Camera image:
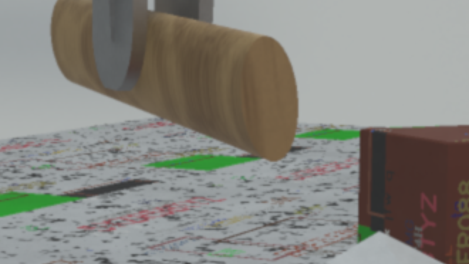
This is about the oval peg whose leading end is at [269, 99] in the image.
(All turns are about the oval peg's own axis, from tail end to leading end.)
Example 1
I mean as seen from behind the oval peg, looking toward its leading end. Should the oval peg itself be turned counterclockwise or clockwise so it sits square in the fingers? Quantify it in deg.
9° counterclockwise

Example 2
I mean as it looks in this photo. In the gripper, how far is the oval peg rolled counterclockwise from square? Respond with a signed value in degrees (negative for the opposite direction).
9

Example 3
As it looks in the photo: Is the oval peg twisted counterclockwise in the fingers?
Yes
